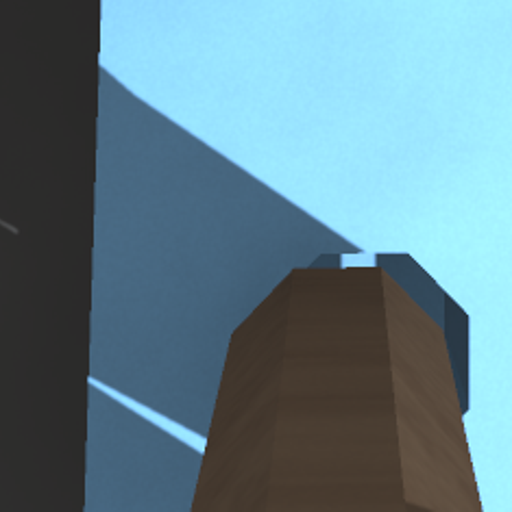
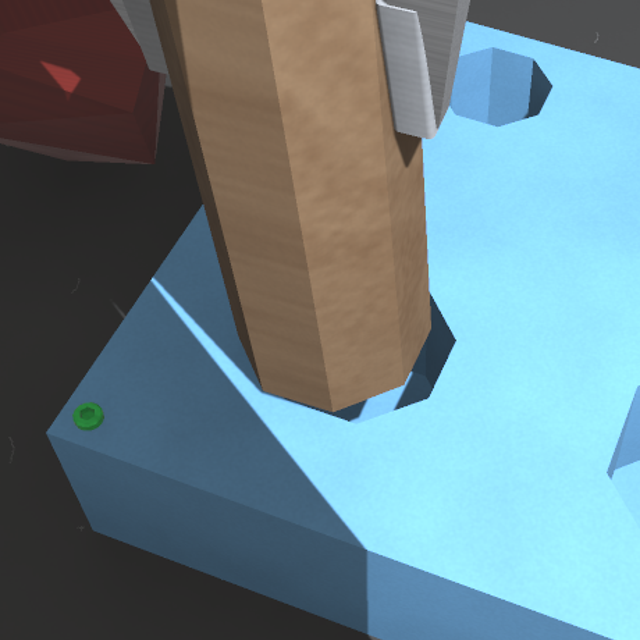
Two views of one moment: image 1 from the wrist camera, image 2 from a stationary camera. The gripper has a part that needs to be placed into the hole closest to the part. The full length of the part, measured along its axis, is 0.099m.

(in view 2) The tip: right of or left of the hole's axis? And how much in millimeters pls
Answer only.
left, 4.2 mm
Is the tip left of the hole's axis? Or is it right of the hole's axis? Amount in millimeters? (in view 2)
left, 4.2 mm
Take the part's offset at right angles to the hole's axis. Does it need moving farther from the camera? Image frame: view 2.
No.
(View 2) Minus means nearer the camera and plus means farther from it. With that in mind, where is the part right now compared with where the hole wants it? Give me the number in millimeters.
+1.0 mm
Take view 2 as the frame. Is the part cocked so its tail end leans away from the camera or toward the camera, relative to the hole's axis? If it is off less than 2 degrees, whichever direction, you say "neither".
neither
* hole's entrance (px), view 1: [363, 364]
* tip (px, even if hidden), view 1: [337, 374]
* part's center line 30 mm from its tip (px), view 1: [337, 471]
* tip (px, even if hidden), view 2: [335, 336]
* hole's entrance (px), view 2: [358, 341]
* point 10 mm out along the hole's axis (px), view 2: [356, 308]
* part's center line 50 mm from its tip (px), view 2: [304, 140]
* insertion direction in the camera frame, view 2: [-0.03, 0.57, 0.82]
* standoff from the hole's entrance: 0.8 mm
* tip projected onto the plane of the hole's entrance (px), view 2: [335, 338]
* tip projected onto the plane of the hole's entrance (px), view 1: [337, 372]
